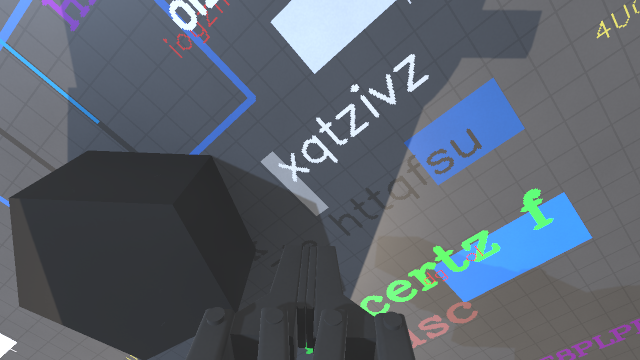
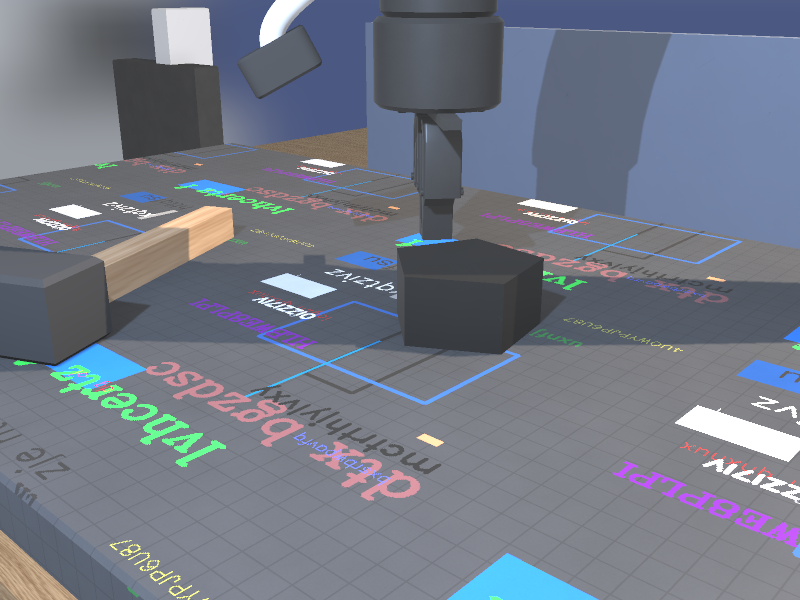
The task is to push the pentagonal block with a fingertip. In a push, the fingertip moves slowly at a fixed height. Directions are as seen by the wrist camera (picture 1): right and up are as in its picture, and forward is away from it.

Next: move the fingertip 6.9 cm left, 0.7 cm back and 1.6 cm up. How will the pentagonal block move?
It slides, and turns counterclockwise by about 30° (seen from above).

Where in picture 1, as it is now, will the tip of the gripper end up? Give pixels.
(103, 222)

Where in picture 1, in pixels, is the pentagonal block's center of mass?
(144, 250)

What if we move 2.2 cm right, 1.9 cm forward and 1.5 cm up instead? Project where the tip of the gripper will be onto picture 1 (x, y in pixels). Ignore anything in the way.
(366, 216)

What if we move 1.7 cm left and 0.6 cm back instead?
(260, 269)

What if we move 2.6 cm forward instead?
(312, 249)

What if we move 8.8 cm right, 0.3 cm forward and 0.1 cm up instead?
(553, 260)

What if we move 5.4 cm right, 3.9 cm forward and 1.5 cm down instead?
(426, 275)
